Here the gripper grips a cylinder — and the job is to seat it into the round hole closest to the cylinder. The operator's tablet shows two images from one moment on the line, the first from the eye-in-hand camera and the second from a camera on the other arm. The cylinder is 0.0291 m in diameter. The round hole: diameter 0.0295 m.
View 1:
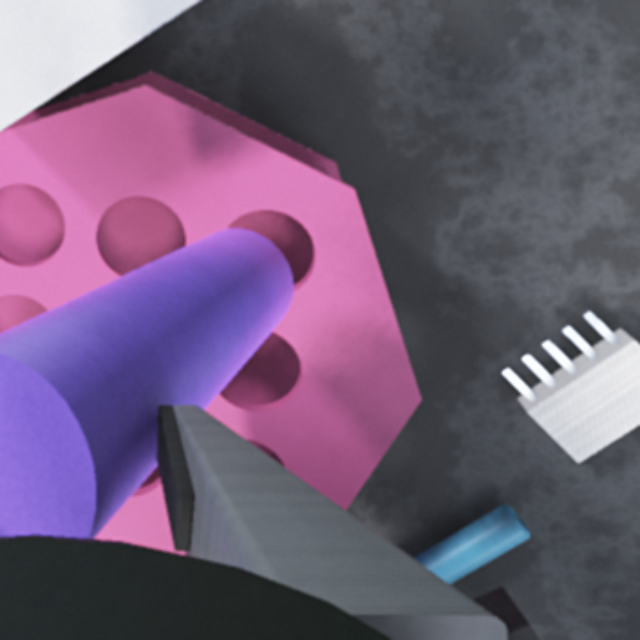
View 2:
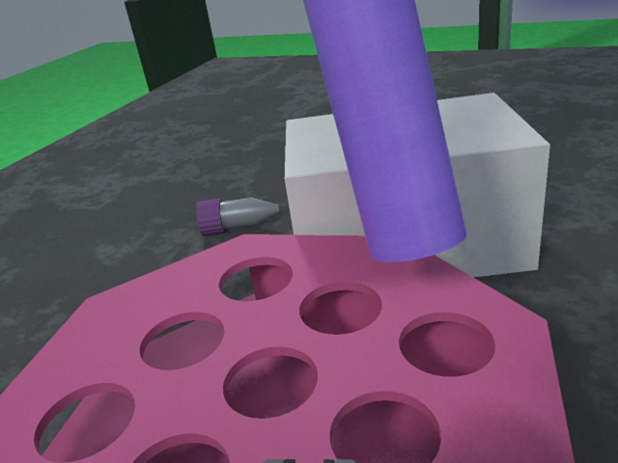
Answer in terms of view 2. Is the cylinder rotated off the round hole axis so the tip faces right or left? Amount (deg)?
right, 12°
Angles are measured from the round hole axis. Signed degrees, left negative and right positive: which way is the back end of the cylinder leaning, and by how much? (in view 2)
-12°
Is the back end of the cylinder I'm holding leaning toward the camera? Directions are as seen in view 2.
No.
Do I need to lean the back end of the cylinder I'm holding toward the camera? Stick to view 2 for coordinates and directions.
Yes.
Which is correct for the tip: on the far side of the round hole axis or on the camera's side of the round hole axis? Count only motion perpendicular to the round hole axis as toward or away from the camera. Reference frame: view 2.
far side
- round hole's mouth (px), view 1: x=266, y=254
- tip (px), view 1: x=238, y=281
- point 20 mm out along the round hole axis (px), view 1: x=272, y=279
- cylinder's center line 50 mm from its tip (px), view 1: x=182, y=324
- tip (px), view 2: x=417, y=244
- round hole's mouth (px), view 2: x=446, y=342
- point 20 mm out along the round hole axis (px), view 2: x=445, y=291
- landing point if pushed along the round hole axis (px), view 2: x=420, y=326
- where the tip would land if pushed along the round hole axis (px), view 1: x=234, y=241
